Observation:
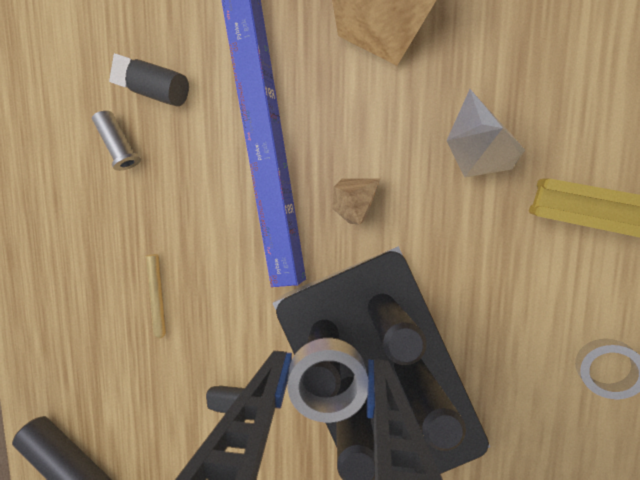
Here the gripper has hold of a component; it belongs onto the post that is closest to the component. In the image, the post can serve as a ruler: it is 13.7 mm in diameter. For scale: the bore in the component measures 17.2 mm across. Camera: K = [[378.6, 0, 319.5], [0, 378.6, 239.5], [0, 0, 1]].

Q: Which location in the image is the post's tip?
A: (319, 383)

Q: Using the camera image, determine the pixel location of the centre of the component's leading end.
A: (327, 373)

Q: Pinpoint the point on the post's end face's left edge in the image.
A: (302, 381)

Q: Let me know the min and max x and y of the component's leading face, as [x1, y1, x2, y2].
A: [289, 337, 365, 406]

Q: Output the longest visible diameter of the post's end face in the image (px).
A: 33 px

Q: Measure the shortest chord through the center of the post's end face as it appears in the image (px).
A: 32 px

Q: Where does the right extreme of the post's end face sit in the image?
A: (335, 384)

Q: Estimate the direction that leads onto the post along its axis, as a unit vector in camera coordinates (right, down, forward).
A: [0.04, -0.02, 1.00]

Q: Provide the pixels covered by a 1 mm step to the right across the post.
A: 3.1

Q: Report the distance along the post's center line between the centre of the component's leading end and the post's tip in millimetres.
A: 3.5 mm

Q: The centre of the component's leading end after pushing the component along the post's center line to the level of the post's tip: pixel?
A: (327, 368)

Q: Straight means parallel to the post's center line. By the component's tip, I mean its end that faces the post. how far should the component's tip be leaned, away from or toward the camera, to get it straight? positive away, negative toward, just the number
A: +11°

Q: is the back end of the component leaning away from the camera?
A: yes

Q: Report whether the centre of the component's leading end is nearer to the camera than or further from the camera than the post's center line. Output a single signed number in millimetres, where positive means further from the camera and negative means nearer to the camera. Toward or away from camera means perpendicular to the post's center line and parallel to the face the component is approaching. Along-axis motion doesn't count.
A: -4.8

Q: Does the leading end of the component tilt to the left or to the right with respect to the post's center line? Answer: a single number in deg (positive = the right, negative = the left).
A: -5

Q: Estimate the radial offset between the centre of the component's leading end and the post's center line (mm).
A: 5.3 mm
